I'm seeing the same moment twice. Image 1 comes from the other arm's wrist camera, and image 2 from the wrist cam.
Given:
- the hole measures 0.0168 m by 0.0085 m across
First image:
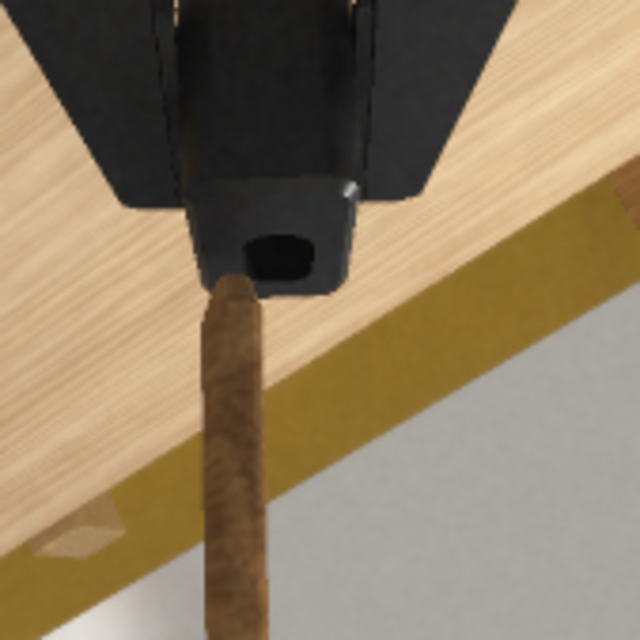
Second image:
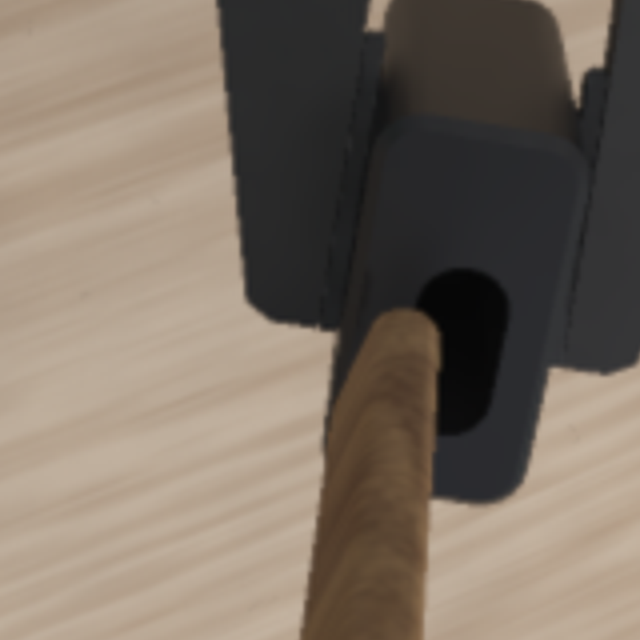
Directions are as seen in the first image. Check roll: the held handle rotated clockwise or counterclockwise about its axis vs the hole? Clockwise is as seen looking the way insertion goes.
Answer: Clockwise
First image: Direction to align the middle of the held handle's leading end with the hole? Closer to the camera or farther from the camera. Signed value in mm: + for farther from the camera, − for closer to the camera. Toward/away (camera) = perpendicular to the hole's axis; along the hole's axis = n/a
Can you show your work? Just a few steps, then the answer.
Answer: The first image: leading end at (229, 284), hole at (278, 260)
The second image: leading end at (386, 358), hole at (454, 353)
Let g be the gap along the axis, d the offset away from the first image's camera, and s the offset to the right in the first image
s ≈ -6.0 mm
In the first image it looks 2.7 mm out along the axis: 0.94 g + 0.34 d + 0.01 s = 2.7
In the second image it looks 0.3 mm out along the axis: 0.43 g + 0.88 d + 0.19 s = 0.3
Solving: g = 2.8 mm, d = 0.2 mm
Answer: -0.2
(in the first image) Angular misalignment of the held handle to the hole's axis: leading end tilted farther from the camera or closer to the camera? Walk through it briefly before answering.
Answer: If it were straight, the held handle would be seen about 71° from end-on
It's seen about 74° from end-on
Its tail end leans 74 - 71 = 3° farther from the camera, so its leading end points closer to the camera
Answer: Closer
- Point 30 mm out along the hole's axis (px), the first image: (287, 504)
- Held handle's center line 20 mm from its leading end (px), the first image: (232, 448)
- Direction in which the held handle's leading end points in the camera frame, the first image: [-0.02, -1.00, 0.09]
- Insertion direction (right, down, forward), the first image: [-0.04, -0.99, 0.13]
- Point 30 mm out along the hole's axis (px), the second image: (456, 522)
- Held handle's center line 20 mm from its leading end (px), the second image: (374, 474)
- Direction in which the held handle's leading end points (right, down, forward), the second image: [0.06, -0.41, 0.91]
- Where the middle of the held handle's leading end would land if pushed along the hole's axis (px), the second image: (387, 344)
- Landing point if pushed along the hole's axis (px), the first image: (229, 262)
